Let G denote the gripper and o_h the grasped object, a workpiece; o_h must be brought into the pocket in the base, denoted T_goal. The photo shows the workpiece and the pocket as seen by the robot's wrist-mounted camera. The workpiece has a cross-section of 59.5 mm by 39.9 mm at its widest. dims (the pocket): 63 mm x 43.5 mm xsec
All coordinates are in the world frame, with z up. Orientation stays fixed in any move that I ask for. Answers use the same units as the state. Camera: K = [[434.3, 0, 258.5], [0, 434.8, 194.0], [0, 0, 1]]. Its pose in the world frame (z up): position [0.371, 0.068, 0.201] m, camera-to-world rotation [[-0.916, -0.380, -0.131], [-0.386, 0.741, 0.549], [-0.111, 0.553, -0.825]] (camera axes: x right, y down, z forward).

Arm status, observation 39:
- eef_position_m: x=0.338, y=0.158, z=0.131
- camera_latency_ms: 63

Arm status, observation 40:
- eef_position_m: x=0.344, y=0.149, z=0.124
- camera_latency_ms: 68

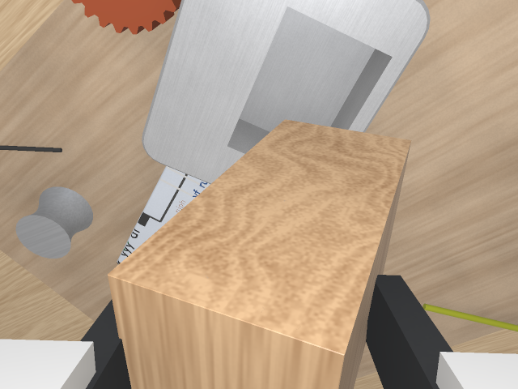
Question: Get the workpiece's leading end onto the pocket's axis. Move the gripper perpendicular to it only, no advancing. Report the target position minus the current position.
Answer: x=0.020, y=-0.013, z=0.000

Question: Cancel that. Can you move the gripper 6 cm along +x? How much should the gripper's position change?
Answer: x=0.060, y=0.000, z=0.000

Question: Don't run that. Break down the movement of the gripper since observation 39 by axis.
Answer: x=0.006, y=-0.009, z=-0.007
